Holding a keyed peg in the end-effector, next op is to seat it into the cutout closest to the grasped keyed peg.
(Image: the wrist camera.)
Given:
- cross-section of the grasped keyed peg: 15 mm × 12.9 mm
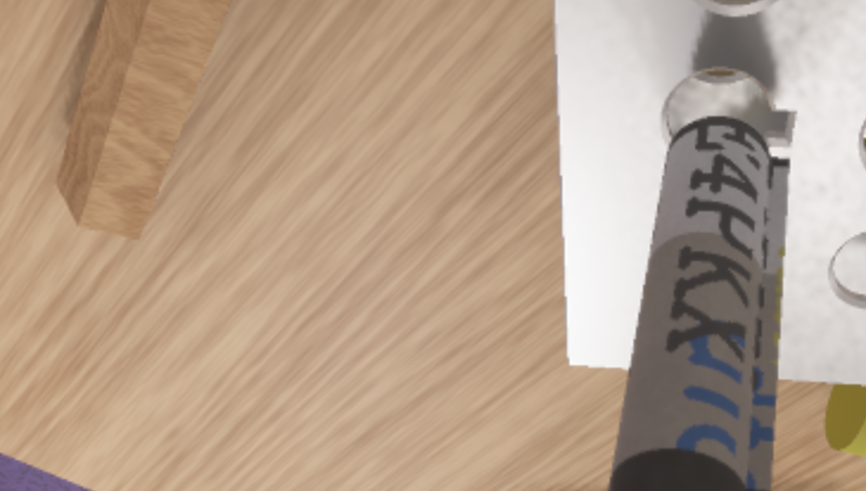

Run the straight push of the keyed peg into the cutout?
No. Tilt the keyed peg's tail end 3° right, pivoting on its leading end. Twist it 2° clockwise, as seen from its tail end. Then guide it straight in.
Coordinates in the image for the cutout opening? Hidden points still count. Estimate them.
(719, 124)
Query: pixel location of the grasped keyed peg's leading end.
(718, 165)
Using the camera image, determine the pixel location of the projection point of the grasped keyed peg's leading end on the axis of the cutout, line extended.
(717, 163)
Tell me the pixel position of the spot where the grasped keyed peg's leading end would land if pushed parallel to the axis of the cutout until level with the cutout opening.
(719, 125)
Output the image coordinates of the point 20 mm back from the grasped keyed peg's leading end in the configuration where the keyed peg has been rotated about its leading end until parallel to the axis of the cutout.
(715, 275)
